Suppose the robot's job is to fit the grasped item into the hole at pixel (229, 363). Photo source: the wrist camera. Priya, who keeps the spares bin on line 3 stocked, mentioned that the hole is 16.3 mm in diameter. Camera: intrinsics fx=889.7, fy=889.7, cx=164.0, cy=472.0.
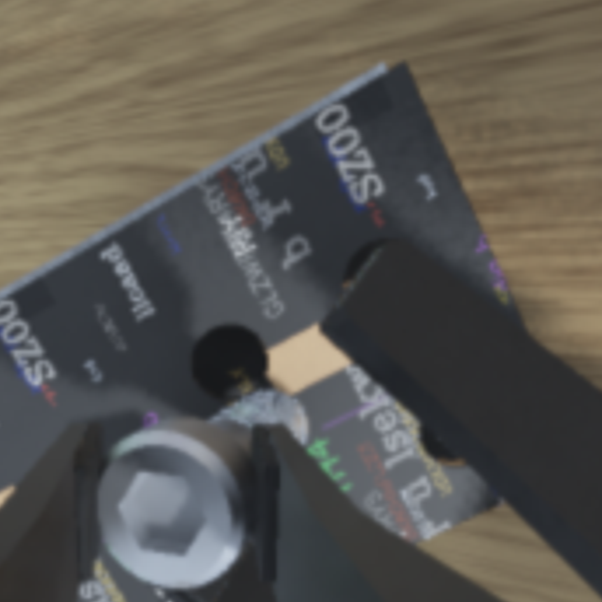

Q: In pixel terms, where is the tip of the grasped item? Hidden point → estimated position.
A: (272, 425)
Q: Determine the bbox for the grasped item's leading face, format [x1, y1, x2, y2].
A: [238, 390, 306, 459]
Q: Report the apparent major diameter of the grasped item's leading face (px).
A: 70 px
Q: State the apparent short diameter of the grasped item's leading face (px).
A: 66 px
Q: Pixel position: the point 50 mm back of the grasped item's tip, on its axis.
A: (181, 498)
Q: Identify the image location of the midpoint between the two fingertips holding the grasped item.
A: (176, 472)
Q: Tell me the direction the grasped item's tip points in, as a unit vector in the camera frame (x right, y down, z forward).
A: [0.39, -0.28, 0.88]
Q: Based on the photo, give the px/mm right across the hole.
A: 4.9
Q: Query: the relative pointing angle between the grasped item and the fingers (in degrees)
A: 22.2°
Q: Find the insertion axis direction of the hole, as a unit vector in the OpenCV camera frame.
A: [0.09, -0.31, 0.95]
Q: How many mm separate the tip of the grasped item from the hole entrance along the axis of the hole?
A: Unclear from nearly end-on: roughly 0 to 10 mm. A side view would help.
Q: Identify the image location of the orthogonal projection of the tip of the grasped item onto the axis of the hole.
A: (229, 366)
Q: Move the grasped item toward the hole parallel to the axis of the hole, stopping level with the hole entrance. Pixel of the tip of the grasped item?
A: (271, 421)
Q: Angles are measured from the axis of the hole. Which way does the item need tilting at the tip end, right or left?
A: Left
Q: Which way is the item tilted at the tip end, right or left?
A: Right
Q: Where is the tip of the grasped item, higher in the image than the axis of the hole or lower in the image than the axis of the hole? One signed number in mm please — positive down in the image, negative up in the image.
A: 12.2
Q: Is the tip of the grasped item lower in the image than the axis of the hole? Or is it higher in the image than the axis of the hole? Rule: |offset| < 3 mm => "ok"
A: lower
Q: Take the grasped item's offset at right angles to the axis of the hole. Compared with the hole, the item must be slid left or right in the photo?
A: Left
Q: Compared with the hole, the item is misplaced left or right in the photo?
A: Right
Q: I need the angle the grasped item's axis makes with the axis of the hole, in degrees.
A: 17.9°
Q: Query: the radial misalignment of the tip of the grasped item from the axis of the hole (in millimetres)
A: 15.2 mm
